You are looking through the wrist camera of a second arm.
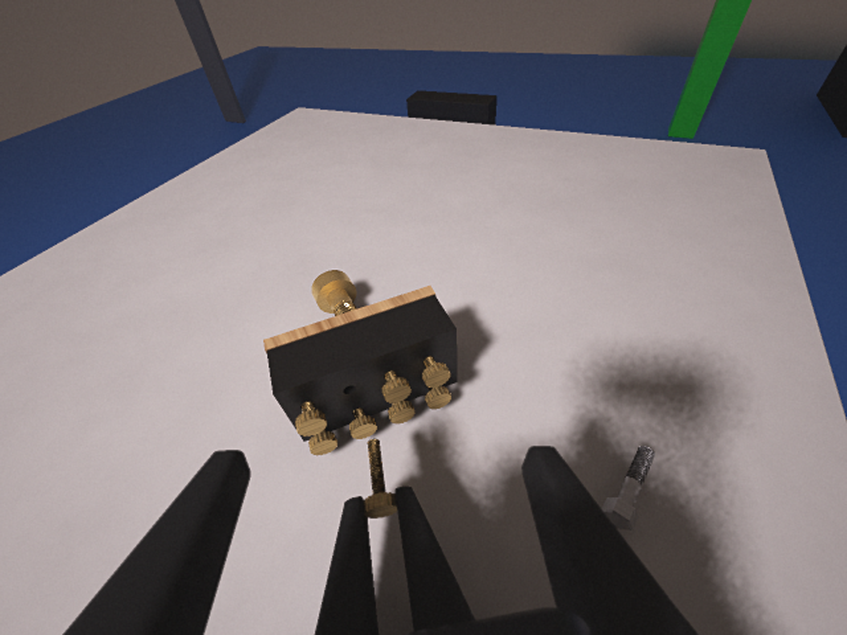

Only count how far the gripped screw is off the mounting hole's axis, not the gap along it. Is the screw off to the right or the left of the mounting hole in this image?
The right
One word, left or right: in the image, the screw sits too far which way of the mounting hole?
right
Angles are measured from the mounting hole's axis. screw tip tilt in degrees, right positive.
10.9
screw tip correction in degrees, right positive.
-10.9
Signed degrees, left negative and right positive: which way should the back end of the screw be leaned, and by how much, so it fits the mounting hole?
+10.9°
